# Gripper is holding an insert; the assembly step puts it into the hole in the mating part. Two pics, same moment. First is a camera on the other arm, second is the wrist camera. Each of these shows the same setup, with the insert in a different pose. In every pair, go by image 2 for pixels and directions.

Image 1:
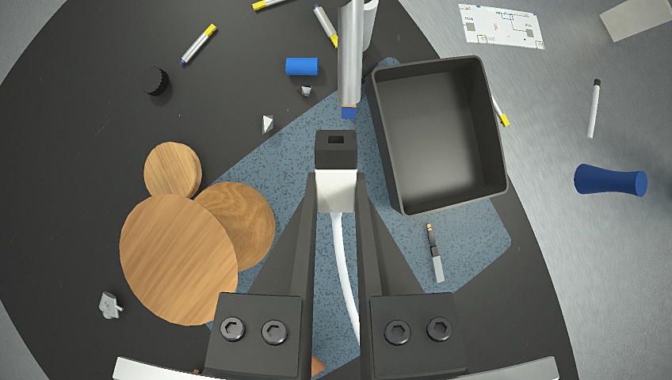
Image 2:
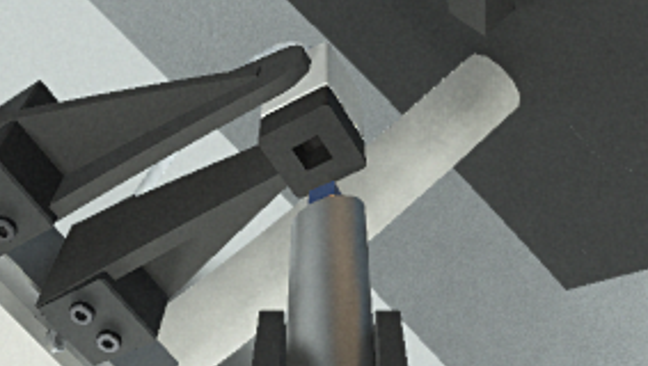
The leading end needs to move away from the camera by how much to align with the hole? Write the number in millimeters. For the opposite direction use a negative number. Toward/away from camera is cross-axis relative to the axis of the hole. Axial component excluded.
-2.8
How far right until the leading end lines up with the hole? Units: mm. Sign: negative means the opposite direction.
-2.3
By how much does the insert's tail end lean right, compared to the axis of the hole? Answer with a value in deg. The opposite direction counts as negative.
0
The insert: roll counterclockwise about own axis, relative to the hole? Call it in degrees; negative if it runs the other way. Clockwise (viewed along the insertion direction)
-3
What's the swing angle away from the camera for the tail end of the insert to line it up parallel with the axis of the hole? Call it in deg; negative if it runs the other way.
0
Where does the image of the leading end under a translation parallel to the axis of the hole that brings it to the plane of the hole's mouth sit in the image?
(327, 169)
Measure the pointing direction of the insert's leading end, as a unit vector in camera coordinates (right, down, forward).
[0.00, -0.68, 0.74]

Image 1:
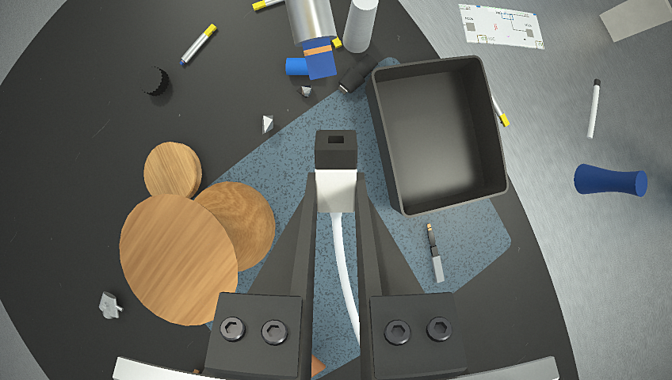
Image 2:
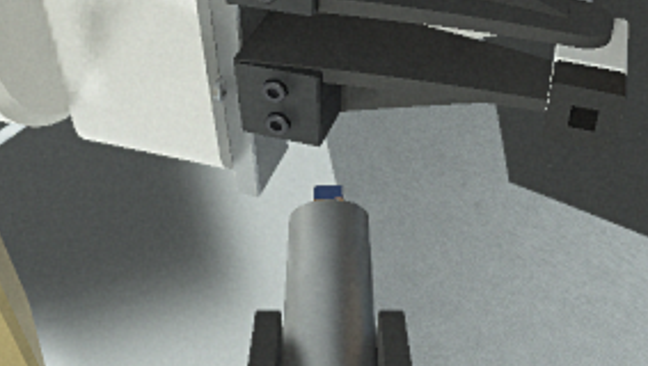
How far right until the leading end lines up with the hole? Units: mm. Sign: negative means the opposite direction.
34.6
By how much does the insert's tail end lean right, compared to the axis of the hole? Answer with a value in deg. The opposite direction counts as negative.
14
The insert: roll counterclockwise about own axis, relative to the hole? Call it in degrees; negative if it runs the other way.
2
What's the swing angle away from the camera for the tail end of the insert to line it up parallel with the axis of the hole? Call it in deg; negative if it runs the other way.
14
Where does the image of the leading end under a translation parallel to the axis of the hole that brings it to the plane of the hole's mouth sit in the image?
(376, 74)
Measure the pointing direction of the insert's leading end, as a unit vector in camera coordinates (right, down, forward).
[0.01, -0.67, 0.74]

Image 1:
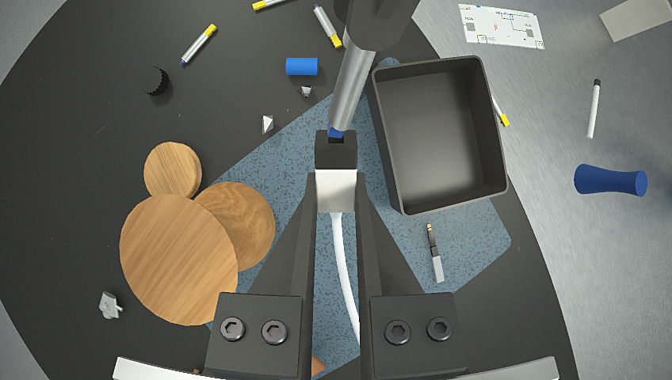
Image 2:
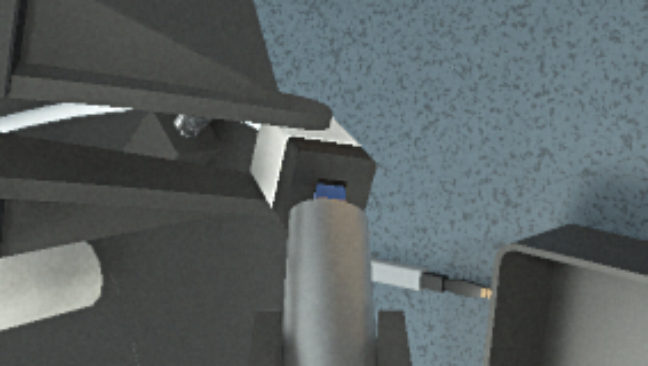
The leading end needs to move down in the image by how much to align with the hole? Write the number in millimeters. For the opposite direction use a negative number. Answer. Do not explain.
0.8
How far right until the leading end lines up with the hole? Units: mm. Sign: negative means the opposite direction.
0.8
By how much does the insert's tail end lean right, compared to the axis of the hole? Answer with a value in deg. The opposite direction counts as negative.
-15
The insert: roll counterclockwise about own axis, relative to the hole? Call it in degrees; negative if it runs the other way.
7
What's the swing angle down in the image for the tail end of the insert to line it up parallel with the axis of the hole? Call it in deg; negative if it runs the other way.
-10
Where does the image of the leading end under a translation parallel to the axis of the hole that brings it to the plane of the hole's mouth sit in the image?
(324, 190)
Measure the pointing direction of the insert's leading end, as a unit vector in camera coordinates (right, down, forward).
[0.01, -0.67, 0.74]
